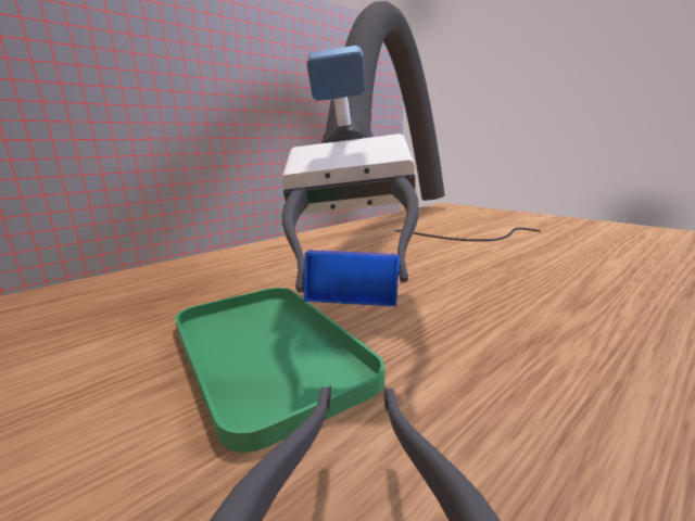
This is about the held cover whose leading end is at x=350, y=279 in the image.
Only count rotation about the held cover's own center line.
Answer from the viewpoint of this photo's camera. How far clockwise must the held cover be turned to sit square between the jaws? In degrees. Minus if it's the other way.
-9

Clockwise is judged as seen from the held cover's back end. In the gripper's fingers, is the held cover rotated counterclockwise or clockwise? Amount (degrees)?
9° counterclockwise

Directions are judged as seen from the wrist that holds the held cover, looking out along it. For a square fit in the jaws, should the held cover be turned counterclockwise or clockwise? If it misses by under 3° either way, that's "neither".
Clockwise
